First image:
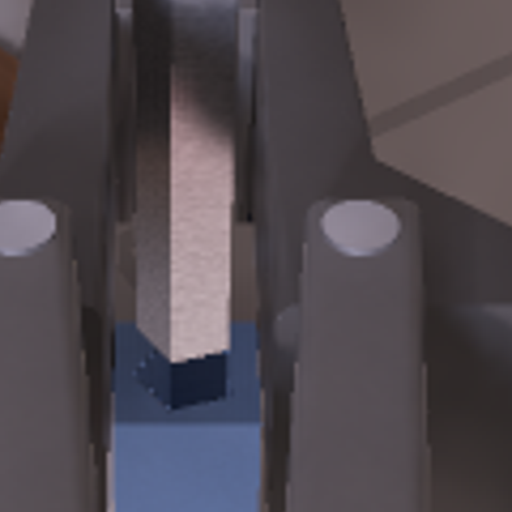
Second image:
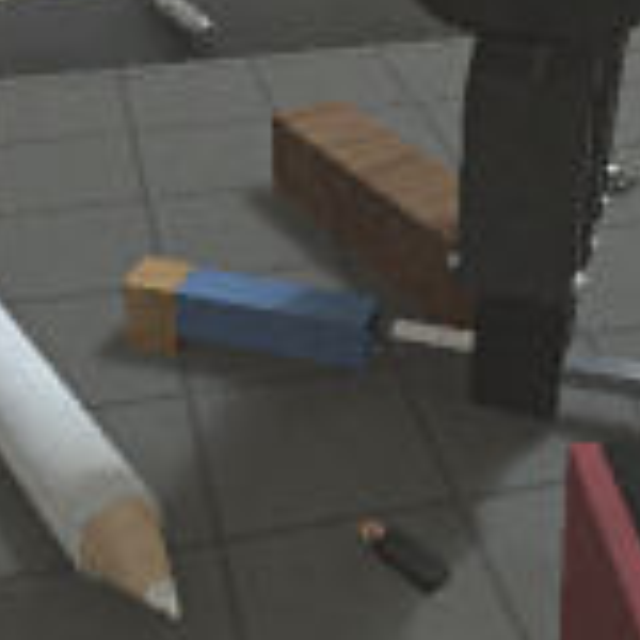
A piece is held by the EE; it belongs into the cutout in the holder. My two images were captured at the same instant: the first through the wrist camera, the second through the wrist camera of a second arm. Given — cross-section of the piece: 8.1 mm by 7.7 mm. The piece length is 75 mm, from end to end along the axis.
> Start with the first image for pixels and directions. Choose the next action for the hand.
It's lined up and straight, so push it straight in.
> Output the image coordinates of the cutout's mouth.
(186, 372)
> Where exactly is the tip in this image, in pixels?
(186, 332)
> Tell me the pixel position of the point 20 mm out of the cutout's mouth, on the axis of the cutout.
(187, 196)
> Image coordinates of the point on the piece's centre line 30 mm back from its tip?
(188, 52)
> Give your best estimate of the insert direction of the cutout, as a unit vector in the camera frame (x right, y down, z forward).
[0.00, 0.83, 0.56]
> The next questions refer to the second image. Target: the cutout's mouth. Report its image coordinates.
(372, 333)
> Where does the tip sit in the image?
(392, 337)
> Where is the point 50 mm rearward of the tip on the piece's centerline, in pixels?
(607, 374)
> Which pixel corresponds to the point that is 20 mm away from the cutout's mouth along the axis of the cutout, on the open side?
(455, 348)
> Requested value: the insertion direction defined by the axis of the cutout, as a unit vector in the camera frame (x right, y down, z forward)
[-0.95, -0.11, 0.28]
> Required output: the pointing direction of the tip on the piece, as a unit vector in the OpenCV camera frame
[-0.95, -0.11, 0.28]
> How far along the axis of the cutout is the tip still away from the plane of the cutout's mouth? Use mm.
4.8 mm
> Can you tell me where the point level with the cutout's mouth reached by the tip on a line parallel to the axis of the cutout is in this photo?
(372, 333)
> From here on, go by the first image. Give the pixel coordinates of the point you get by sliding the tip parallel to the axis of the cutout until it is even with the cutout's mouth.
(186, 372)
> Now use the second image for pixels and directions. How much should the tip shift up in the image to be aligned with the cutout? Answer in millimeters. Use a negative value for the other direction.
0.0
